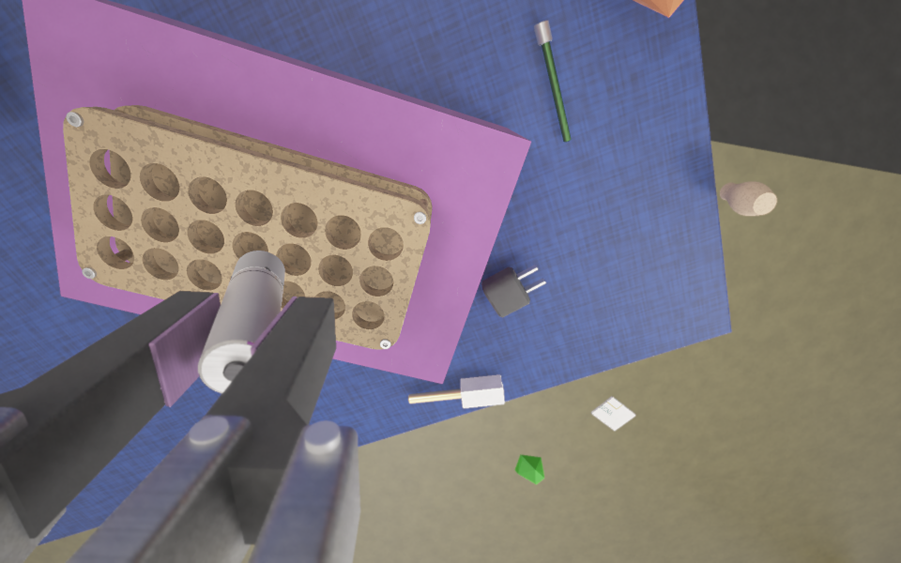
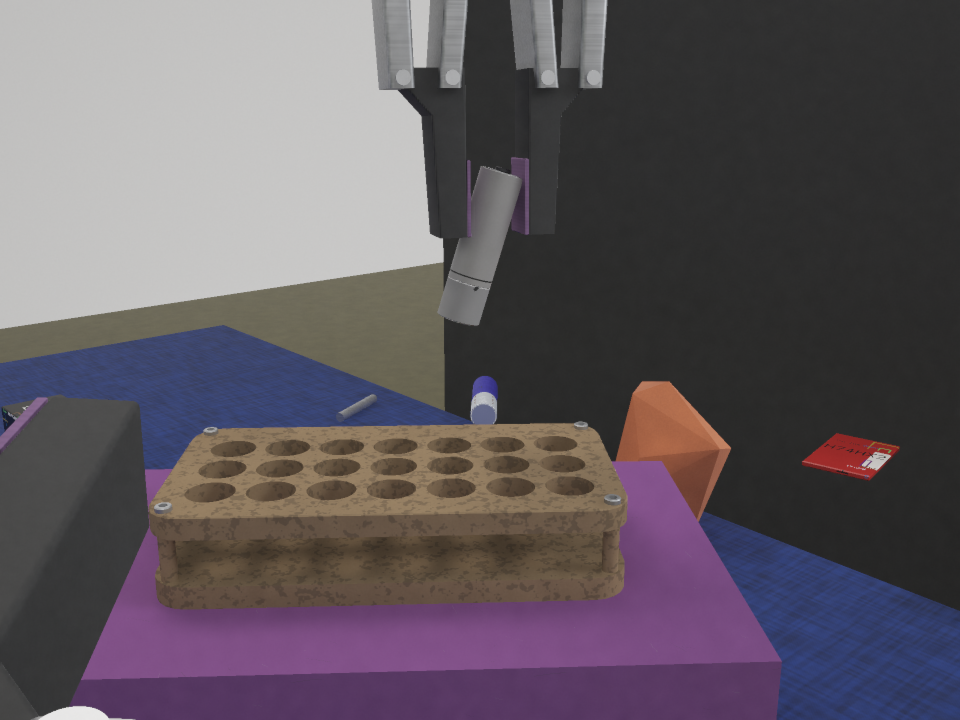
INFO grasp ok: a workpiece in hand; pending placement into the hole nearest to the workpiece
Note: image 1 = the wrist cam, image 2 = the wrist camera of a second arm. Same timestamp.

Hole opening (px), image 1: (299, 220)
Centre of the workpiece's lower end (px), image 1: (260, 271)
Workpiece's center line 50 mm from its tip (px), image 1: (236, 369)
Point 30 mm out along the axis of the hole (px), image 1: (270, 245)
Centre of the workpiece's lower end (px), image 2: (457, 319)
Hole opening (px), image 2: (449, 445)
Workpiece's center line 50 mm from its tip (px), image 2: (502, 171)
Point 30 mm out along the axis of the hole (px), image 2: (448, 361)
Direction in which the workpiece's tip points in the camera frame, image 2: [-0.29, 0.94, 0.20]
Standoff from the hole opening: 45.2 mm
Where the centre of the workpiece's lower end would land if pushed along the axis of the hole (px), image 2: (458, 447)
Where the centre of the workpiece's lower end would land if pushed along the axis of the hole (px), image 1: (306, 227)
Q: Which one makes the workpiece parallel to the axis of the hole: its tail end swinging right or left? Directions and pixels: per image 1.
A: Left
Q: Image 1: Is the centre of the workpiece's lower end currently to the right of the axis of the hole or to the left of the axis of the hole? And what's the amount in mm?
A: Right, 2.4 mm
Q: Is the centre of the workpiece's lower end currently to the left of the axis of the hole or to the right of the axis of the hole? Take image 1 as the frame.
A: Right
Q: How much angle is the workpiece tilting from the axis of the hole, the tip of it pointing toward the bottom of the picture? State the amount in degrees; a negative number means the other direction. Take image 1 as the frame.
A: -1.8
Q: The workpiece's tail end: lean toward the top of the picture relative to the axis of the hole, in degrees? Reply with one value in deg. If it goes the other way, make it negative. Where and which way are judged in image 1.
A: -1.8
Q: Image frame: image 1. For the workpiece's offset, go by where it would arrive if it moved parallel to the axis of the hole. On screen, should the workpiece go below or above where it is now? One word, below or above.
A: above
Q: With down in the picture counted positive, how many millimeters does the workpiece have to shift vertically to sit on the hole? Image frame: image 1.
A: -3.0 mm
